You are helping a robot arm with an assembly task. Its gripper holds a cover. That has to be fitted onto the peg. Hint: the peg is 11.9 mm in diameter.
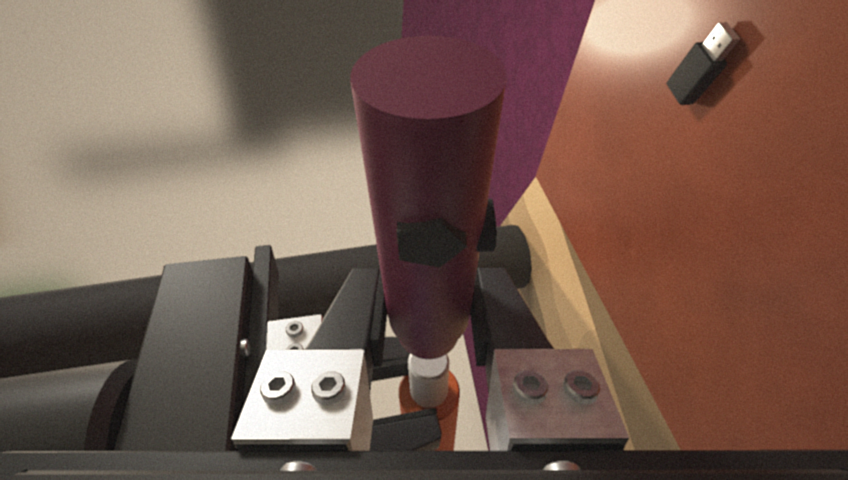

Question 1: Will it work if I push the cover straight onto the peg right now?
No. Tilt the cover's tail end 6° away from the viewer, pivoting on its leading end. Then guide it straight on.
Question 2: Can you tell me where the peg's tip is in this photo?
x=428, y=360
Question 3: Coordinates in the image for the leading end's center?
x=428, y=330
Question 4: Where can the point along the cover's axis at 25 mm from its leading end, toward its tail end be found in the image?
x=428, y=277
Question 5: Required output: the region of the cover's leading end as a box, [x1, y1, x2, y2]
[398, 303, 459, 359]
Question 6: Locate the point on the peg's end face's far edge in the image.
x=428, y=344
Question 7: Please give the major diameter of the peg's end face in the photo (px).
36
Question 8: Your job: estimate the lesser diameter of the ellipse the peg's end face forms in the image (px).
32
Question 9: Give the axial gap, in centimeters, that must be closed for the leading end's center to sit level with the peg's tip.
1.48 cm
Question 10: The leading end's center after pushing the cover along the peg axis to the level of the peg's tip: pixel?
x=428, y=359
